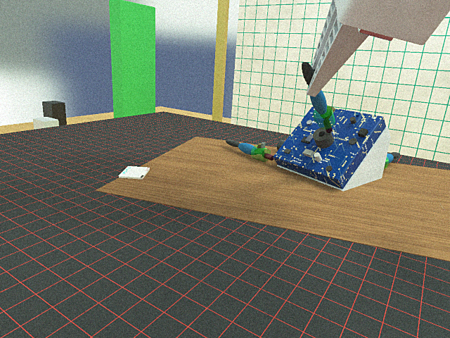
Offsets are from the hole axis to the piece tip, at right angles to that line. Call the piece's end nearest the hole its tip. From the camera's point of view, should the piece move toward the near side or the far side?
Toward the far side.

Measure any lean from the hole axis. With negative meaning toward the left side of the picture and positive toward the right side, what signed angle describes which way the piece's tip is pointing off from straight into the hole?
-2.1°

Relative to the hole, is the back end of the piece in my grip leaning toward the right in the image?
Yes

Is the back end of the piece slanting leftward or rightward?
It slants rightward.

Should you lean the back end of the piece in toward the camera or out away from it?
away

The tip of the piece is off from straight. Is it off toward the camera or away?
away

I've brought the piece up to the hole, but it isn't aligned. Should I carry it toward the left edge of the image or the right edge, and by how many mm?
The left edge, 8.6 mm

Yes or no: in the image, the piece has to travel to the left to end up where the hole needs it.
Yes
